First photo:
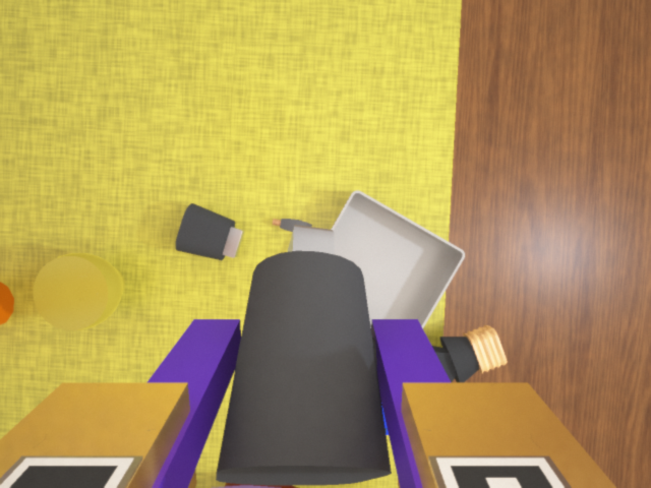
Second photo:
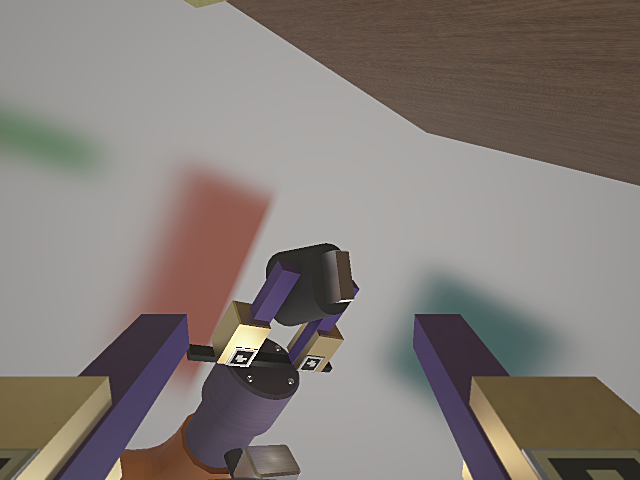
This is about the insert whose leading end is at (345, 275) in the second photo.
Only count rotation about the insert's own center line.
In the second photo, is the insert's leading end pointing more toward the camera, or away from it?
Toward

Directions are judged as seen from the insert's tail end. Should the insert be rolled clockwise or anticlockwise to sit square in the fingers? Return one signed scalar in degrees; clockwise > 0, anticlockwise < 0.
-13

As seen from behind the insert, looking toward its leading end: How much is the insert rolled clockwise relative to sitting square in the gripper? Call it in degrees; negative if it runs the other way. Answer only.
13

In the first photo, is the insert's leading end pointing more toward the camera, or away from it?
Away

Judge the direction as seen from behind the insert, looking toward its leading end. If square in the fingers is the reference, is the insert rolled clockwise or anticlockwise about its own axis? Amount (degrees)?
13° clockwise

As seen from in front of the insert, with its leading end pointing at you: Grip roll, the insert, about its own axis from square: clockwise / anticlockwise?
Anticlockwise
